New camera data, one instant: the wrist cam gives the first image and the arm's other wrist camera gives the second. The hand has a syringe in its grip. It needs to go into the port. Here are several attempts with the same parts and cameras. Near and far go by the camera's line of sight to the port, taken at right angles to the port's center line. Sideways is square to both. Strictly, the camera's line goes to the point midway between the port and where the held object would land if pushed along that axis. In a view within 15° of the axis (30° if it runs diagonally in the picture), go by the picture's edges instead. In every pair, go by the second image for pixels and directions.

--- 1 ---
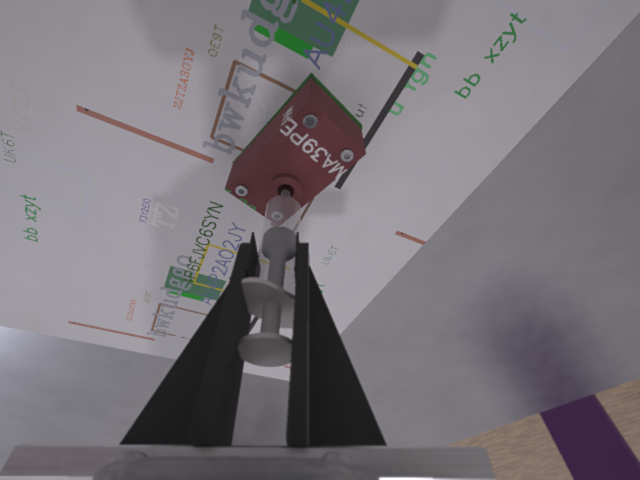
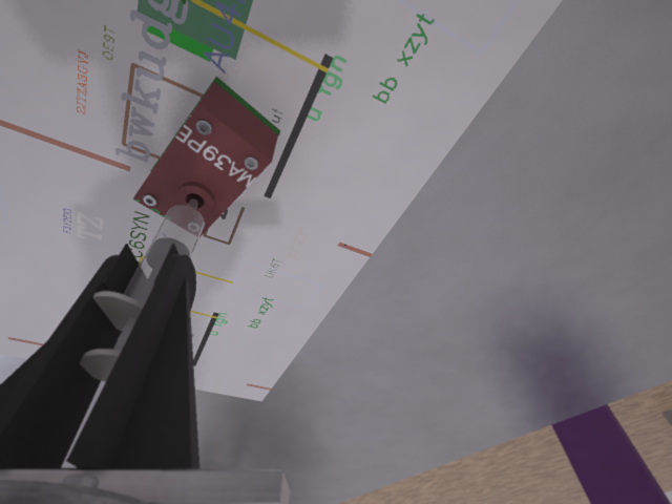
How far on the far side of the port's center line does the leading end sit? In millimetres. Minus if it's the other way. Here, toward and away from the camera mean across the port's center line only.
0.0
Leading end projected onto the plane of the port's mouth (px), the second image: (194, 200)
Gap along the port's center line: 0.9 mm

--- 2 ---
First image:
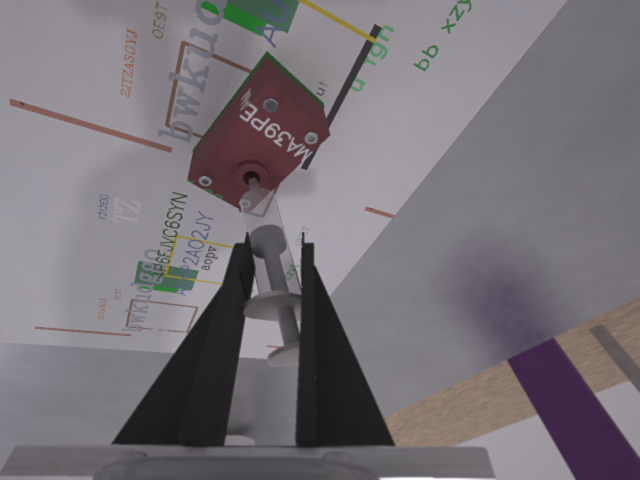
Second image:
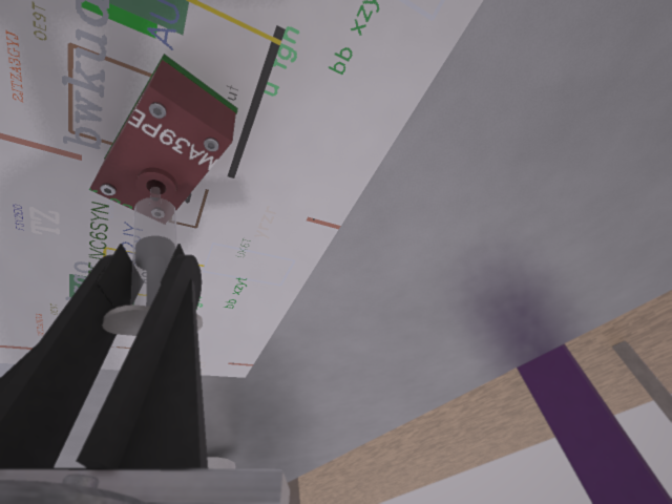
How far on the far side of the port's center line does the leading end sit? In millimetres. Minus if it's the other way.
-1.5
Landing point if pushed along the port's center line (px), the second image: (157, 184)
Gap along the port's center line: 3.3 mm

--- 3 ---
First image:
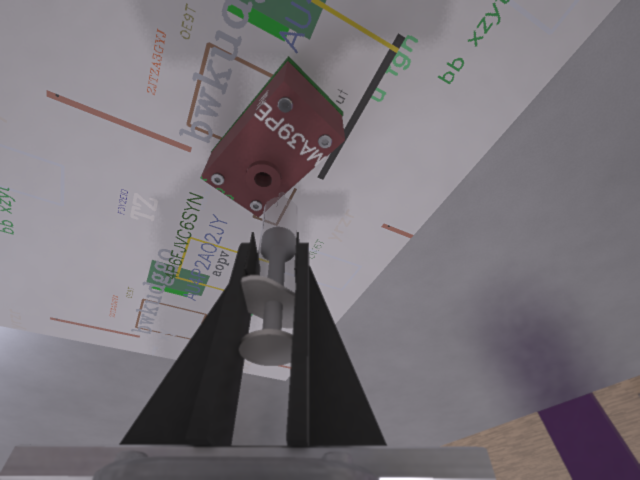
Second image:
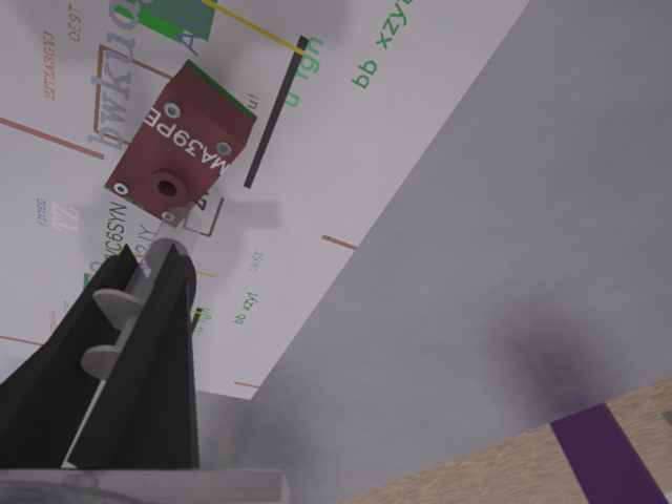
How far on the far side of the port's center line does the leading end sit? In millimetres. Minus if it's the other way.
+1.7
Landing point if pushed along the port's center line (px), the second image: (191, 204)
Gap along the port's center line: 0.2 mm

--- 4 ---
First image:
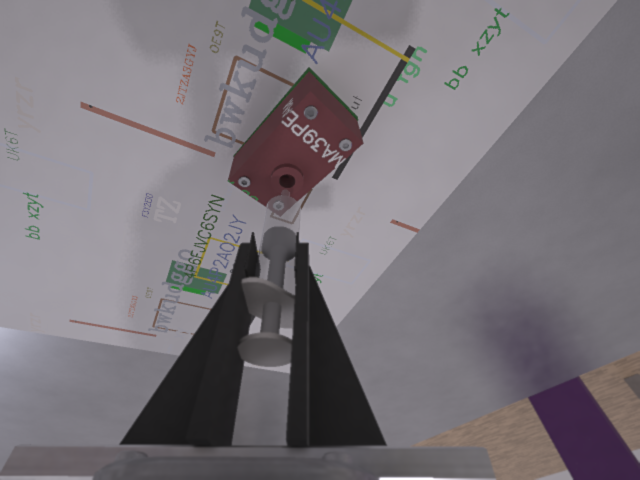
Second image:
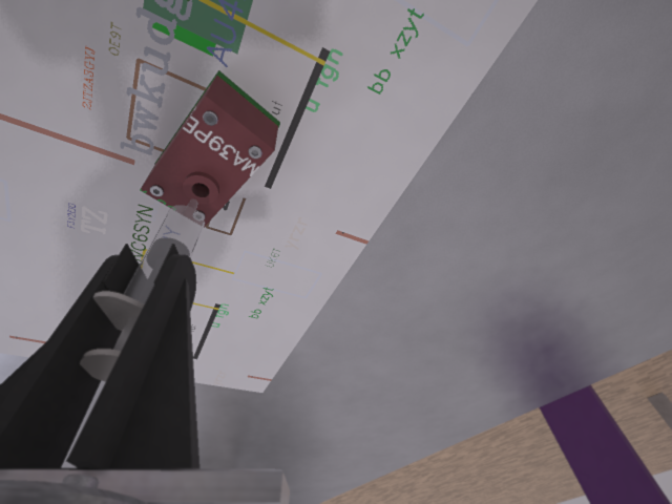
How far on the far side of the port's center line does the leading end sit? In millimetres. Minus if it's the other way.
-0.2
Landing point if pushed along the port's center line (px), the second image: (199, 189)
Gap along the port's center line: 9.1 mm
